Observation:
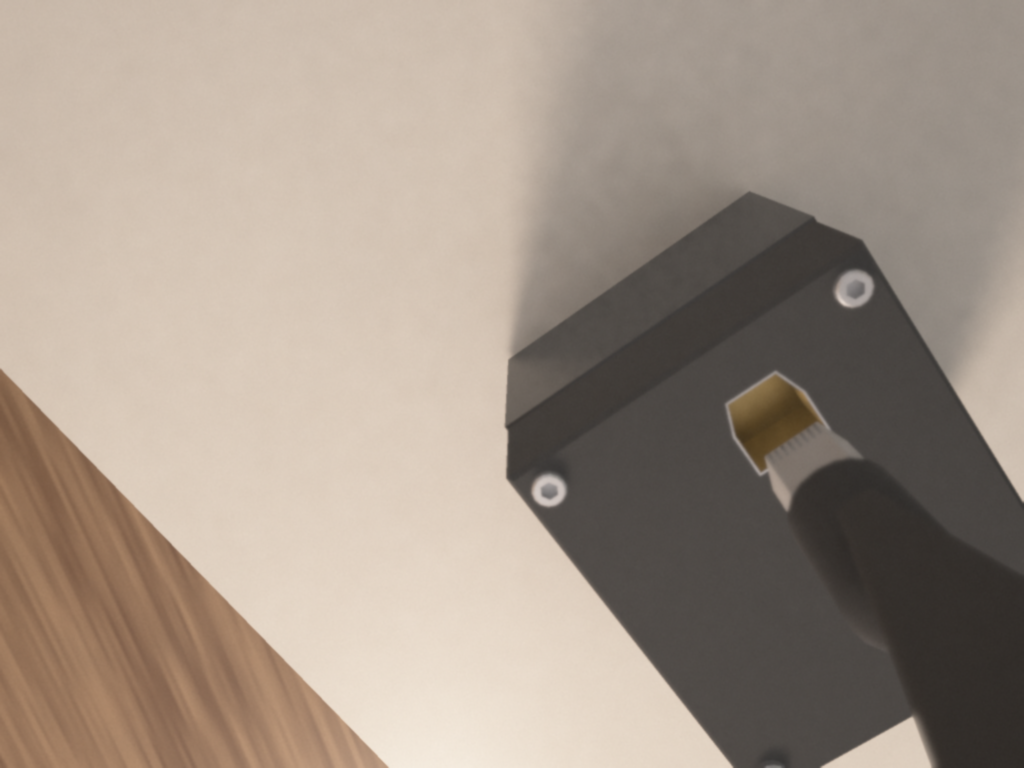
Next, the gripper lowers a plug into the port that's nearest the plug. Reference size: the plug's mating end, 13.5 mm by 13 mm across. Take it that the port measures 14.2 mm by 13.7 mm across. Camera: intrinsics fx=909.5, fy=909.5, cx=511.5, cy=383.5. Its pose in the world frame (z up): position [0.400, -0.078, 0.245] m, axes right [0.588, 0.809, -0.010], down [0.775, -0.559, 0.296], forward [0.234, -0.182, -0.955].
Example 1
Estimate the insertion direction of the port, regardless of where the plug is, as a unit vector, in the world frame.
[0.00, 0.00, -1.00]
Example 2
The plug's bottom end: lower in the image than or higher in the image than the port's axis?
Lower
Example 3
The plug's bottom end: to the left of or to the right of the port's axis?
Right
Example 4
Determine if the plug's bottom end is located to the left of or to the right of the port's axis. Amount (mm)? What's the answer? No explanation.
Right, 0.7 mm
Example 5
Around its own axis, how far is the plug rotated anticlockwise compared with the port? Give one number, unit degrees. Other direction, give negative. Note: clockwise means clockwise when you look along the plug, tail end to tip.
1
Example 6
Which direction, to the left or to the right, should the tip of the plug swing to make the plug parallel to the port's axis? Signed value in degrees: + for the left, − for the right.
0
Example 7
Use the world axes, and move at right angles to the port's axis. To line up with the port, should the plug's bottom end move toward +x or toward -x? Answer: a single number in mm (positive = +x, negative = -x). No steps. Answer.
-1.0
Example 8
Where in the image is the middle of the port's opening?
[773, 420]
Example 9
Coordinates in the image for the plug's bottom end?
[814, 472]
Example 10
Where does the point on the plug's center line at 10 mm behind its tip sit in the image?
[836, 499]
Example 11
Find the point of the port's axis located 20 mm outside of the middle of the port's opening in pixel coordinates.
[807, 464]
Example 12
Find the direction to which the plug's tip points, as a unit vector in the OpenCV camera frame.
[0.01, -0.30, 0.96]
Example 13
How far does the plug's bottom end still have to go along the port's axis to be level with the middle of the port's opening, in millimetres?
21.1 mm
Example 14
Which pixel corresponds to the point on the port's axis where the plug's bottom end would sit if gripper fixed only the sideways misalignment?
[810, 467]
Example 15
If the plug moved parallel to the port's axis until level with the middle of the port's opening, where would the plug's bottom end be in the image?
[776, 424]
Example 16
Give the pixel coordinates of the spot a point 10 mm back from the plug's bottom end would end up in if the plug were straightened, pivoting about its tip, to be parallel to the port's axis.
[836, 499]
